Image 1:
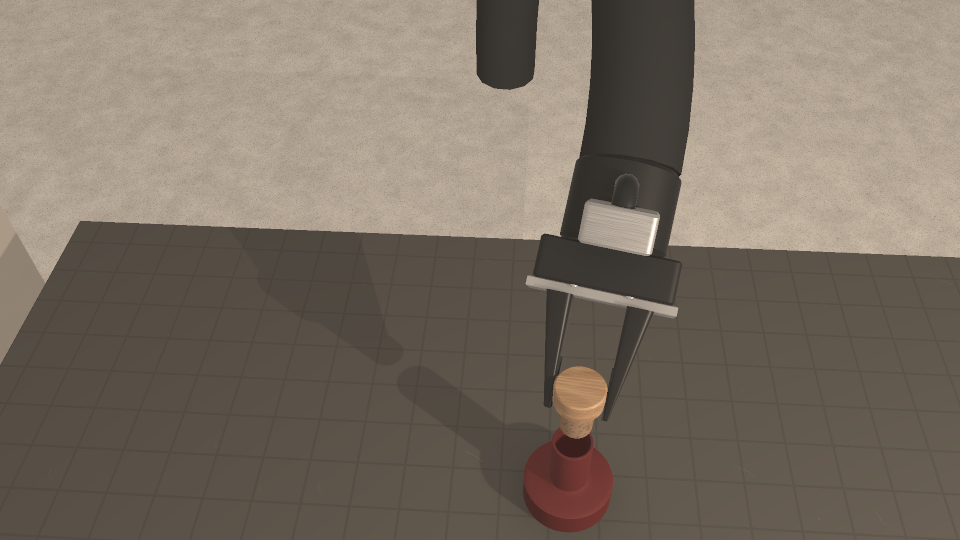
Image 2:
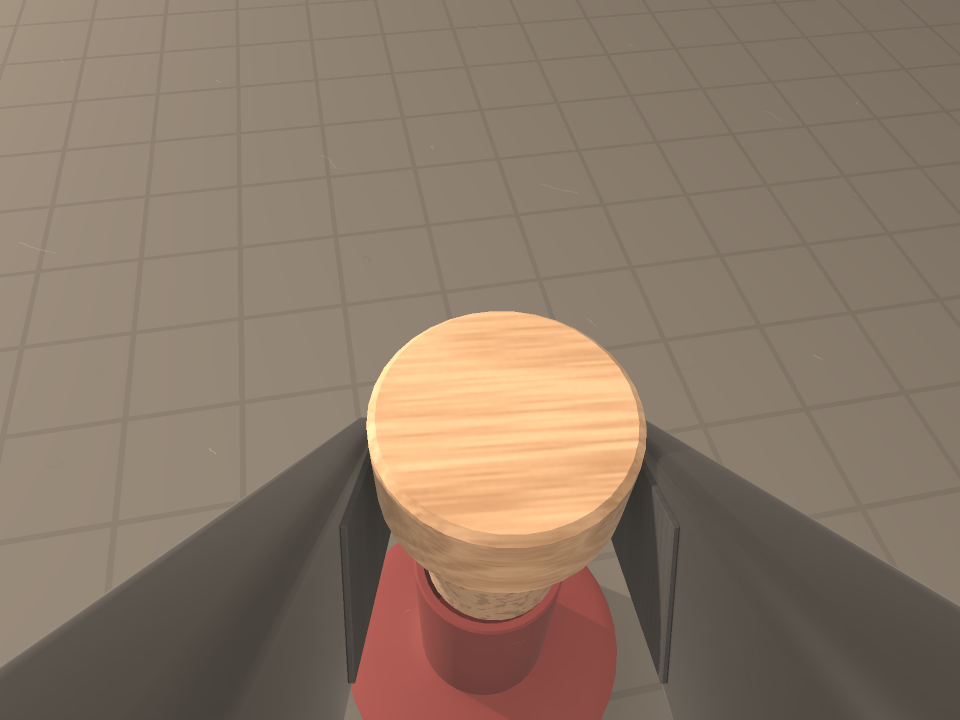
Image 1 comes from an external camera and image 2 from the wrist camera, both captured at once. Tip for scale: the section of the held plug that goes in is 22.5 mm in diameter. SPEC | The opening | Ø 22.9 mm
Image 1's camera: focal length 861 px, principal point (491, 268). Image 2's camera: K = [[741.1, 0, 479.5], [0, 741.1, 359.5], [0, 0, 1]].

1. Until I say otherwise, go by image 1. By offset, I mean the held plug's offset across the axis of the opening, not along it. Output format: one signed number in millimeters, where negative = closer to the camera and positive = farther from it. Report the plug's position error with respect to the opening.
5
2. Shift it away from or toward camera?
Toward
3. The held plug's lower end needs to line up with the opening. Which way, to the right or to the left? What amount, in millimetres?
0 mm
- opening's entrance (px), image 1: (572, 441)
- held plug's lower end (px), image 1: (575, 424)
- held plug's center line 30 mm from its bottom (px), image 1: (579, 396)
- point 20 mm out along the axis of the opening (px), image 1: (575, 424)
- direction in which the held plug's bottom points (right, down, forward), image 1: [0.00, 0.68, 0.73]
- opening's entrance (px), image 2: (489, 556)
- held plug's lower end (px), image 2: (492, 554)
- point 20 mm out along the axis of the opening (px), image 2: (494, 503)
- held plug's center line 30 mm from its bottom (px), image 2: (502, 456)
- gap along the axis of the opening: 13 mm
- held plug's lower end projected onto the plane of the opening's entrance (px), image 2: (489, 583)
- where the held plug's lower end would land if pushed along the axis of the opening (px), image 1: (574, 435)
